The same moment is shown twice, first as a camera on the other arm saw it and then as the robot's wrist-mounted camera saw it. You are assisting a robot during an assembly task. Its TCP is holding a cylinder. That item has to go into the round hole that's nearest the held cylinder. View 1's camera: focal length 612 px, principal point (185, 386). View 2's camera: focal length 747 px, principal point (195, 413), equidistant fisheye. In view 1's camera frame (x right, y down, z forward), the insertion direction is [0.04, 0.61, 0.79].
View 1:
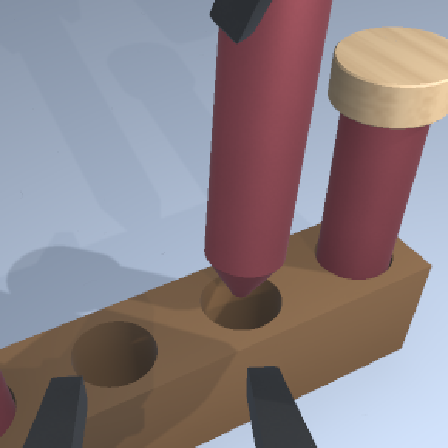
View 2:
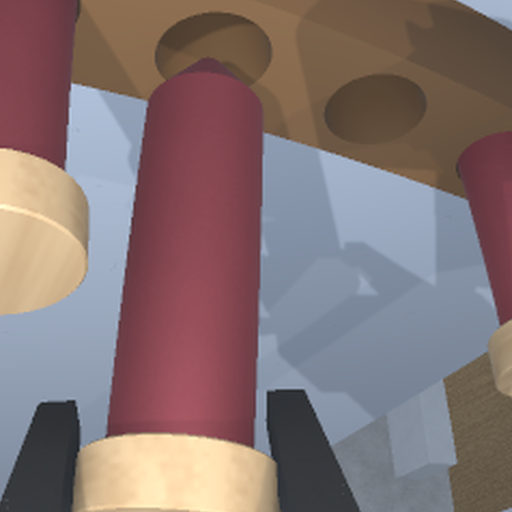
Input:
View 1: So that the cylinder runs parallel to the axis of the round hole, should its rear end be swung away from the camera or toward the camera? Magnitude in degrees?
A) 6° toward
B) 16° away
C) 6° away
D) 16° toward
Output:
A

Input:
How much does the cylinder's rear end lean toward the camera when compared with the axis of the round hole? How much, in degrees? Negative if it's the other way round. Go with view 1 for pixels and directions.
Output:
-6

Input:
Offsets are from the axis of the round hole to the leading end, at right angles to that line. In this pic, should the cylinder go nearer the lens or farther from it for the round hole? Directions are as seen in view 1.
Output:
Nearer

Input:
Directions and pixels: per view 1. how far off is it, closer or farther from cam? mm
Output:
farther, 2 mm

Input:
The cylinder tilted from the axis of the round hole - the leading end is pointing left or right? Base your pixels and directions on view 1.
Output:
left

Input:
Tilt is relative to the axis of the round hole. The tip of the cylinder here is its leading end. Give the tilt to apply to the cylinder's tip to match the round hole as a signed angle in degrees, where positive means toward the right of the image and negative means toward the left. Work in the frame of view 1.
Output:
+3°
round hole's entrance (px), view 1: (241, 300)
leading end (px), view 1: (240, 291)
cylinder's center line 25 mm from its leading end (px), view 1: (247, 229)
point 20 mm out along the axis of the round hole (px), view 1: (243, 255)
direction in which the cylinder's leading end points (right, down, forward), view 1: [-0.03, 0.68, 0.73]
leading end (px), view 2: (208, 66)
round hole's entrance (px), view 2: (213, 56)
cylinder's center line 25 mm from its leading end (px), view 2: (202, 141)
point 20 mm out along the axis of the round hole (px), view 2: (219, 113)
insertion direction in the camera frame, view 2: [-0.05, -0.94, 0.35]
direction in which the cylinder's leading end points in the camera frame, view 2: [0.06, -0.94, 0.34]
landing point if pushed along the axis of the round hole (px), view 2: (208, 60)
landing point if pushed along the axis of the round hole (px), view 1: (239, 296)
